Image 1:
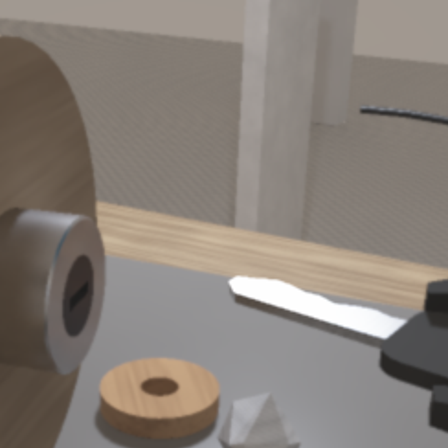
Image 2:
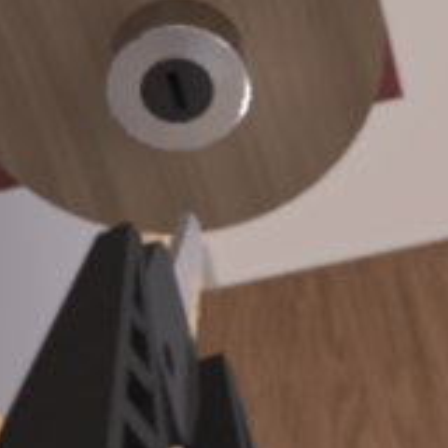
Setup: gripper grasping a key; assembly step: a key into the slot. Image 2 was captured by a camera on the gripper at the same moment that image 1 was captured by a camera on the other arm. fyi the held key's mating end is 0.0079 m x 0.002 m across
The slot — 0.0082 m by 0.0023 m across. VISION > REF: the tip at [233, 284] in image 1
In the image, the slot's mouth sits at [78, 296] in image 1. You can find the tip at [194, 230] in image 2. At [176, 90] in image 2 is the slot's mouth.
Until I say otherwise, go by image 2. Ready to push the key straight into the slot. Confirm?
No. Tilt the key's back end 6° right and 19° farther from the camera, pivoting on its tip. Shift the key 3.6 mm left and 13.1 mm closer to the camera. Then slide it straight in.

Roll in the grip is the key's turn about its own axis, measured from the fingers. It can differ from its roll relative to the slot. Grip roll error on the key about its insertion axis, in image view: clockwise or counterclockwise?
clockwise

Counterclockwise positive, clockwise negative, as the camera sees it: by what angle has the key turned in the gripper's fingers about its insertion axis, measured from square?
-11°
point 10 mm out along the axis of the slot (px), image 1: [135, 304]
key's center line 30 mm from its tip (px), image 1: [394, 334]
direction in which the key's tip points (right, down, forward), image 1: [-0.78, -0.28, 0.55]
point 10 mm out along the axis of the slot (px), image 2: [175, 119]
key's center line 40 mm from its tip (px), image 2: [164, 335]
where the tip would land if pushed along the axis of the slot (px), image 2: [195, 151]
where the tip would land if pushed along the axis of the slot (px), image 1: [107, 267]

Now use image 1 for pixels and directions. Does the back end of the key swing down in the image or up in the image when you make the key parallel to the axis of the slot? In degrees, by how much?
up, 8°
